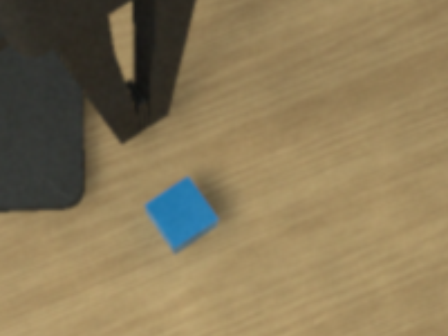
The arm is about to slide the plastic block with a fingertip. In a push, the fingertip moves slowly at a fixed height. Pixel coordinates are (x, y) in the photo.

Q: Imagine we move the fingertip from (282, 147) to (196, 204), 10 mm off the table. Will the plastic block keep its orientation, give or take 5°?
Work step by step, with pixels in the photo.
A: In the photo, it goes mostly left.
The center of mass is at (181, 215).
The push's line passes through the center of mass.
Pushing left, through the center of mass, slides it with almost no turn.
Answer: Yes.
